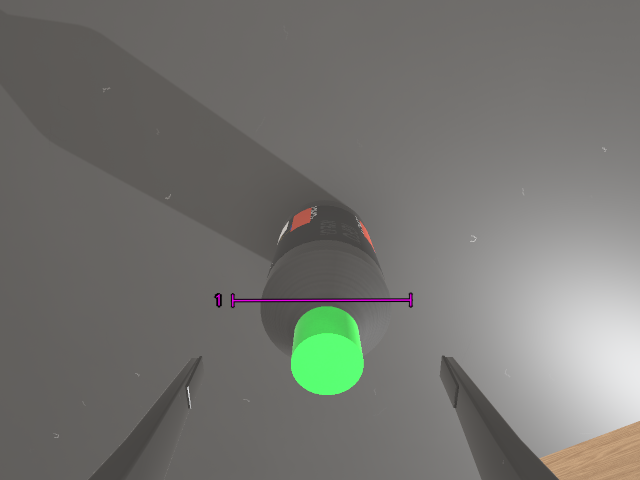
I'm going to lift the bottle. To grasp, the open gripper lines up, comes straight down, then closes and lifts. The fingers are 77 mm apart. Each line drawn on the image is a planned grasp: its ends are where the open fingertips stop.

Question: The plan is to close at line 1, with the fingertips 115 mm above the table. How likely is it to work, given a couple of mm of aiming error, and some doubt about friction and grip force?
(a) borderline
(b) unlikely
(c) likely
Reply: b

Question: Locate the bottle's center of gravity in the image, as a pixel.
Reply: (325, 276)
